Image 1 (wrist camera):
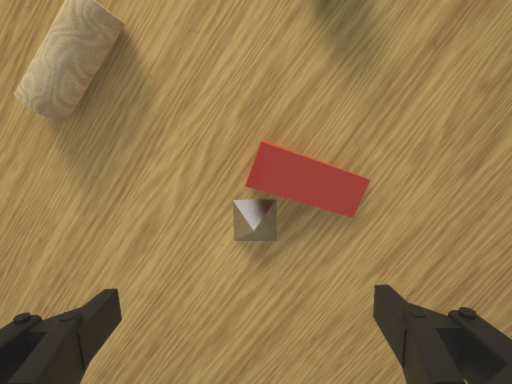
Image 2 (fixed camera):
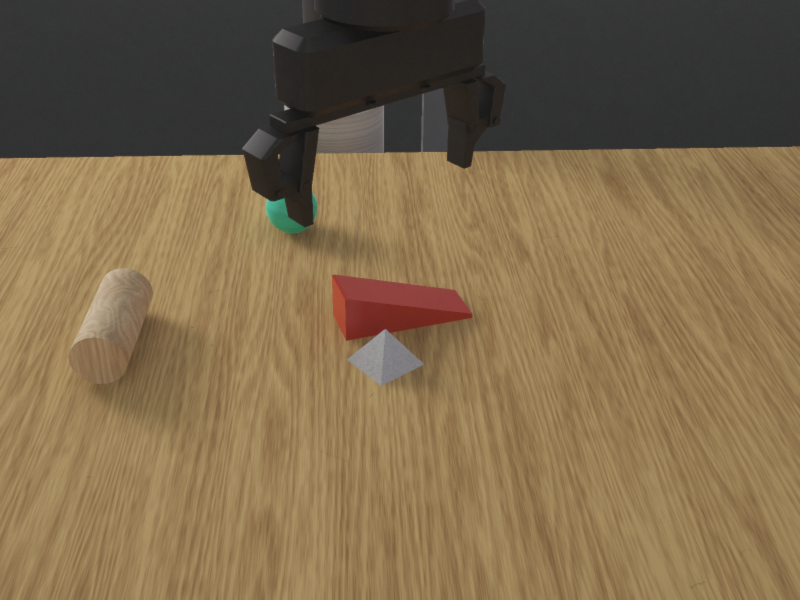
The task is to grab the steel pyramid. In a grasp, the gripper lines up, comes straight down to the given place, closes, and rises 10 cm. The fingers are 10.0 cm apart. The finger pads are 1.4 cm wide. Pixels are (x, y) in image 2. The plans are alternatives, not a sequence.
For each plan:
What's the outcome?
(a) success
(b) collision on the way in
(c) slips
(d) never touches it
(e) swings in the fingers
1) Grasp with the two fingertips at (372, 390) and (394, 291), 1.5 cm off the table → b
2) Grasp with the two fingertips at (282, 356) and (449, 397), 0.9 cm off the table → d
